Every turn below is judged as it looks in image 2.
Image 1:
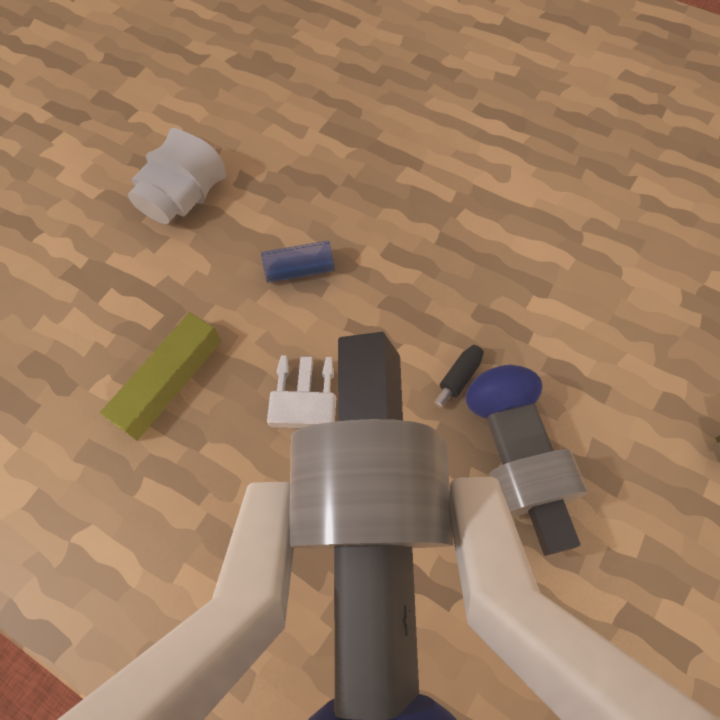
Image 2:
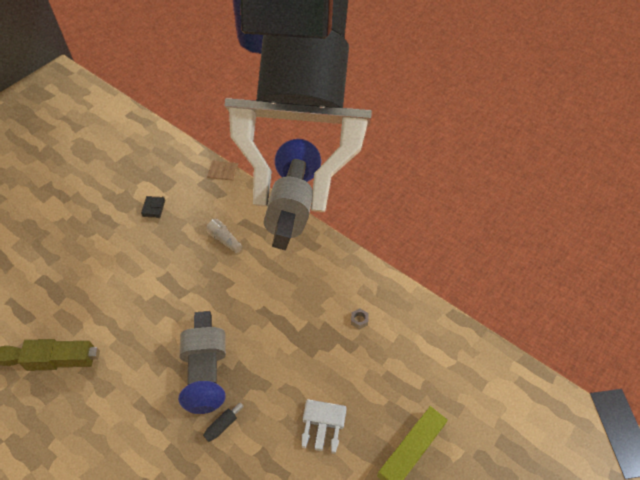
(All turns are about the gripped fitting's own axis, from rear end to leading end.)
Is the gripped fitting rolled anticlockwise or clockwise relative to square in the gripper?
clockwise
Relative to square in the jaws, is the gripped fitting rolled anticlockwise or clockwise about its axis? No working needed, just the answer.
clockwise
